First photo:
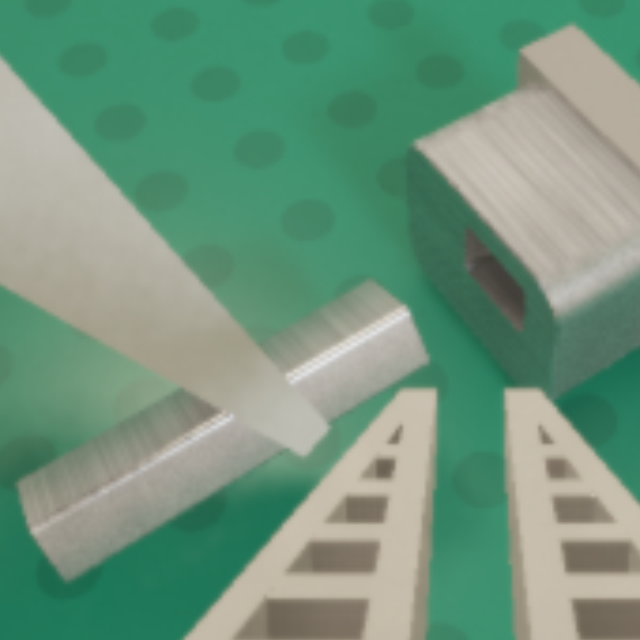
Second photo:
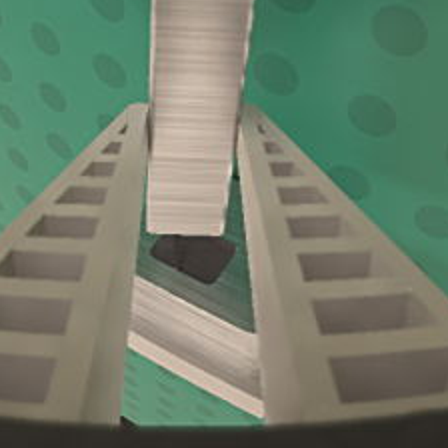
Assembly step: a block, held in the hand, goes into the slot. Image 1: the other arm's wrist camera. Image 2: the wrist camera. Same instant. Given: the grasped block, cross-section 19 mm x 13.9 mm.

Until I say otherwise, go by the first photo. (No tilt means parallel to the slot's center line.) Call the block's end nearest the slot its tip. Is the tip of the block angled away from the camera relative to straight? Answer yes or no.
no
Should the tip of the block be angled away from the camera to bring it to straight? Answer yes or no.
yes
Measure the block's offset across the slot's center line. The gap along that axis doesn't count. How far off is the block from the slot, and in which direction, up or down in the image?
2.3 mm up
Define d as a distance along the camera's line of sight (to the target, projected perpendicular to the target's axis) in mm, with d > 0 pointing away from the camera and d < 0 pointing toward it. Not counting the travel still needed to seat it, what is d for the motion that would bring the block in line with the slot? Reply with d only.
3.6
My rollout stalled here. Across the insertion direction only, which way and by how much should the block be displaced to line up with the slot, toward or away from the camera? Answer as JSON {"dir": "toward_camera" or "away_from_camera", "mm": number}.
{"dir": "away_from_camera", "mm": 3.6}
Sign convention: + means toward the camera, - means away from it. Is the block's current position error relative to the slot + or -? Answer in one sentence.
The error is +.
